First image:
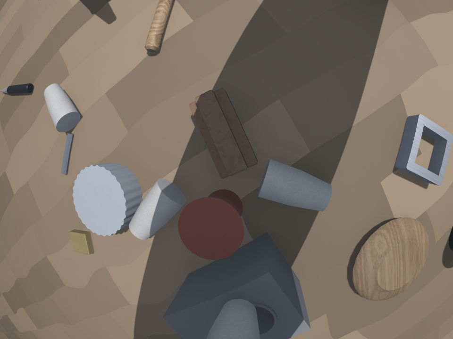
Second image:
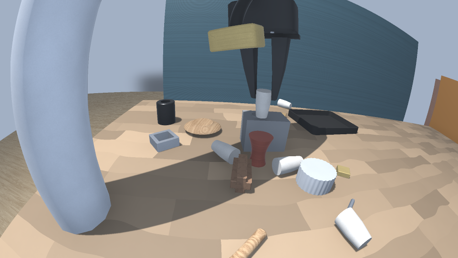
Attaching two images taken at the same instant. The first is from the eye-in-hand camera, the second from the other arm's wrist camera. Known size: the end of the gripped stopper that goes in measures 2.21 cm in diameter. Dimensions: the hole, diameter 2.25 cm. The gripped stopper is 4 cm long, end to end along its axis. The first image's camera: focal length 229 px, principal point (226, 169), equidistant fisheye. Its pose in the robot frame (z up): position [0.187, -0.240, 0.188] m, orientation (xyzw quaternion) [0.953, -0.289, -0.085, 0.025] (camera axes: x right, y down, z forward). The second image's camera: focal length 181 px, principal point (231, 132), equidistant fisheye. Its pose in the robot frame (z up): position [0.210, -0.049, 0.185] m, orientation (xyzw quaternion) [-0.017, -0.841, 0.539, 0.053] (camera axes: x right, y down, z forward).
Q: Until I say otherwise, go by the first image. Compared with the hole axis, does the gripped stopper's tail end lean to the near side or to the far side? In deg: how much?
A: 3 deg to the near side
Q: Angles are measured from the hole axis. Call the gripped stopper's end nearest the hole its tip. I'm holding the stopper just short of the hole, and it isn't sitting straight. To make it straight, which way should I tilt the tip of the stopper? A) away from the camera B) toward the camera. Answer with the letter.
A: B
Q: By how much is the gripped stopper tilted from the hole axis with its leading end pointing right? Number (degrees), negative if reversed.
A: +1
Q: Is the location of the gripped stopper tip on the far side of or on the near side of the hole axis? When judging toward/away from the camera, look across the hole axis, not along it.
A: Near side
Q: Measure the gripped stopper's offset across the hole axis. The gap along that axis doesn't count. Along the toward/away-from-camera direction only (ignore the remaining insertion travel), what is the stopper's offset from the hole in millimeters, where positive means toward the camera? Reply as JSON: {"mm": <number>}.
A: {"mm": 6.7}
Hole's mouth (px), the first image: (252, 321)
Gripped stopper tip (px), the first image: (239, 312)
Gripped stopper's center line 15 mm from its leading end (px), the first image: (235, 331)
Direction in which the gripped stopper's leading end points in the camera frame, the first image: [0.15, -0.04, 0.99]
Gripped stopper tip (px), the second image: (261, 116)
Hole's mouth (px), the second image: (258, 114)
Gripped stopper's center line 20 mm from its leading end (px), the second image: (262, 103)
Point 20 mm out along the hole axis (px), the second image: (260, 102)
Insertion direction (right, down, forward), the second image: [-0.07, 0.91, 0.41]
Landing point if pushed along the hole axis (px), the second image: (261, 116)
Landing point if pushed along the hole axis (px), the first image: (239, 311)
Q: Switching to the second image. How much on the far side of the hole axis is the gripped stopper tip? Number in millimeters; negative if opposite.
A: -8.8
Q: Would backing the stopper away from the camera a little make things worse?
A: No
